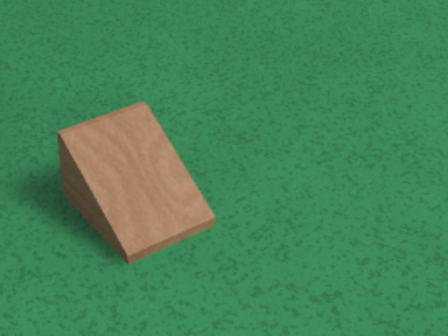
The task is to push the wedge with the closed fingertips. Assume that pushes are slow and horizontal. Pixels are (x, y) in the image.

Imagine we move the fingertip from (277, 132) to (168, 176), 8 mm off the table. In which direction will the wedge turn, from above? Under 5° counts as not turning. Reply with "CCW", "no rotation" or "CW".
CW
